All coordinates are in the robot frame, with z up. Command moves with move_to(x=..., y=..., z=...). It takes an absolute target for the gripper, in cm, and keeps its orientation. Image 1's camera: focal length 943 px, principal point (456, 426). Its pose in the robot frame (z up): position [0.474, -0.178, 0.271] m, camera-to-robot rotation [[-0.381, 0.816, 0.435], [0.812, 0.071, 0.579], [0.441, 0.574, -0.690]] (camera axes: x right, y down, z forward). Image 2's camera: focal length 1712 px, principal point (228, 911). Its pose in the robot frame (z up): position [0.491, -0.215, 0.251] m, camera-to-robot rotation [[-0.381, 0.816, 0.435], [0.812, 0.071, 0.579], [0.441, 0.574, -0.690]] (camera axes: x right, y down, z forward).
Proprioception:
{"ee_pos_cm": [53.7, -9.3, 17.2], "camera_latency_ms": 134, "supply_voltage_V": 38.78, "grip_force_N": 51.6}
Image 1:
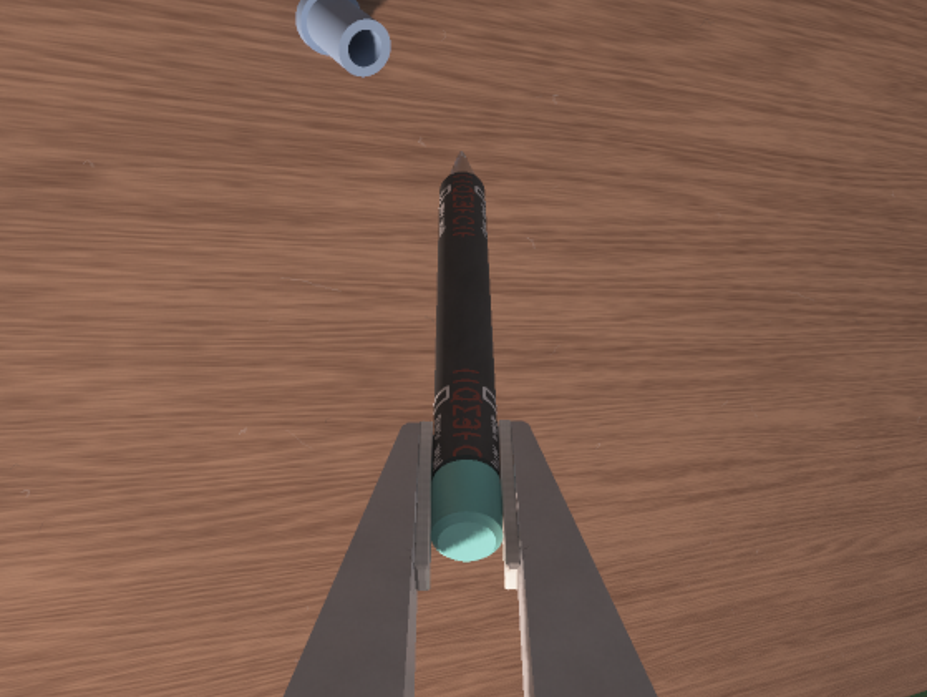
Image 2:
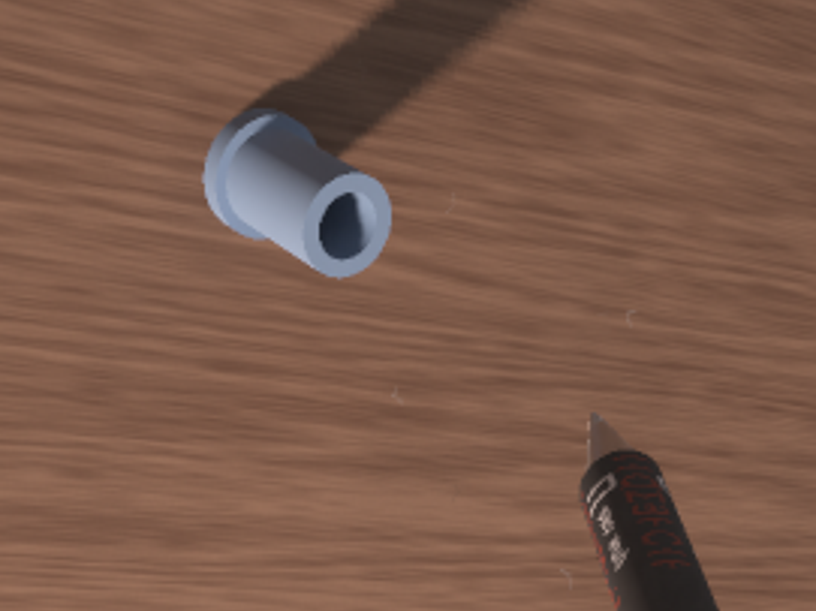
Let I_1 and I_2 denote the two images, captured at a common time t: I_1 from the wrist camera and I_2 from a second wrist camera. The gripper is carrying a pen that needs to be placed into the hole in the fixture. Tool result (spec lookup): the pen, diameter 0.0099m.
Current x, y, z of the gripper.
[53.7, -9.3, 17.2]

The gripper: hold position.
move_to(x=53.7, y=-9.3, z=17.2)
